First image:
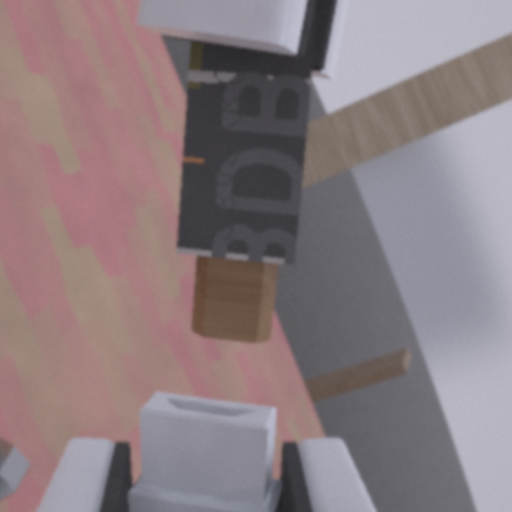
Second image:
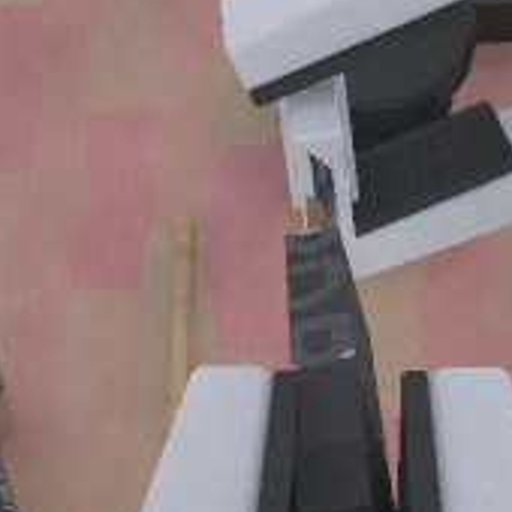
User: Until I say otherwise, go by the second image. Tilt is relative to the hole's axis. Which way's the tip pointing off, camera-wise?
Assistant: Away from the camera.
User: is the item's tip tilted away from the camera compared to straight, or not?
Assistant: yes
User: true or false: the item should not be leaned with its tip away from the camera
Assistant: true
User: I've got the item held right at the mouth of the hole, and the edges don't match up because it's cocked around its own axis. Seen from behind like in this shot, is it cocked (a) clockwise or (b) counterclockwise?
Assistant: b
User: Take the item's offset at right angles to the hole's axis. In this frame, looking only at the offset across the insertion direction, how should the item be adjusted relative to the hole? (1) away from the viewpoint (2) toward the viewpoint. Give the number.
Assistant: 1
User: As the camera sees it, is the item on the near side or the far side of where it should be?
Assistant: the near side
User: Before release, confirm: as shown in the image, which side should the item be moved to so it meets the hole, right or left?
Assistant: Right
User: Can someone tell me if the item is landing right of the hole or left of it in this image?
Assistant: It's landing left of it.
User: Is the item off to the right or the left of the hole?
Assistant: It's off to the left.
